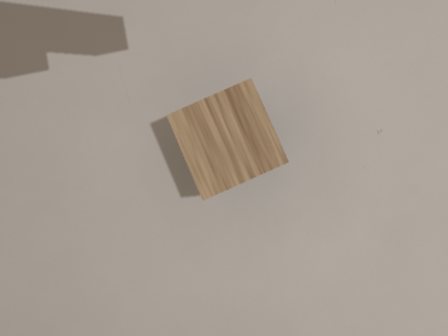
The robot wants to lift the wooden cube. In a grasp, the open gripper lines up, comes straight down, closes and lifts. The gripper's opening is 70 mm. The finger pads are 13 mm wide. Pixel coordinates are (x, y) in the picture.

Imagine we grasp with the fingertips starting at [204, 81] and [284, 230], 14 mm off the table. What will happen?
It's held firmly, and lifts cleanly.
